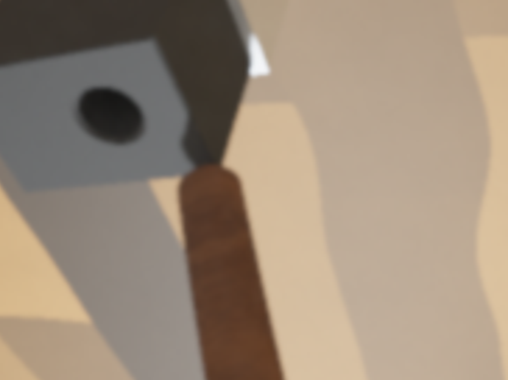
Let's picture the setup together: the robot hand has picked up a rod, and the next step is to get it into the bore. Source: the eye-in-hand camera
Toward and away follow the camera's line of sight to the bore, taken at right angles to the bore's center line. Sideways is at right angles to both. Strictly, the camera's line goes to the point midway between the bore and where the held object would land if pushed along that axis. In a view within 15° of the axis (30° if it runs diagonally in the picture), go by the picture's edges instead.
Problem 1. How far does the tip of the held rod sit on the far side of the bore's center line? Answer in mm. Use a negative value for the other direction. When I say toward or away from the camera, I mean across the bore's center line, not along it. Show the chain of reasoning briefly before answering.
Leading end at (209, 189), bore at (108, 116)
Gap along the axis ≈ 3.0 mm
Pushed straight in, it lands at (214, 174)
Its miss has a component of 17.4 px away from the camera
Scale that way ≈ 4.61 px/mm
Offset = 17.4 / 4.61 = 3.8 mm
Answer: 3.8
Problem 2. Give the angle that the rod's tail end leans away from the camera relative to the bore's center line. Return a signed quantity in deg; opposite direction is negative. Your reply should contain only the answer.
-9
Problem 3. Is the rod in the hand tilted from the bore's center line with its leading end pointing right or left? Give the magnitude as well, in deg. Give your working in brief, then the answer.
Leading end at (209, 189)
20 mm back along its center line: (229, 298)
If it were straight, that would be at (176, 302)
The difference has a component of 46.8 px right
At about 7.67 px/mm, that's 46.8 / 7.67 = 6.1 mm
Its tail end leans asin(6.1 / 20) = 18° that way, so its leading end points left
Answer: Left, 18 degrees
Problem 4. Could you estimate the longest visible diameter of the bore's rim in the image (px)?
69 px
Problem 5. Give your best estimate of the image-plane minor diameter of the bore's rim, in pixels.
47 px
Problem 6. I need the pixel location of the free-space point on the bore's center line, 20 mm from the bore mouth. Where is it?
(62, 223)
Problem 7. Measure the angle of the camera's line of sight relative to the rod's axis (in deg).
46 degrees
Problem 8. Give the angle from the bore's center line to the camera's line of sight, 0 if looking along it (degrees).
48 degrees
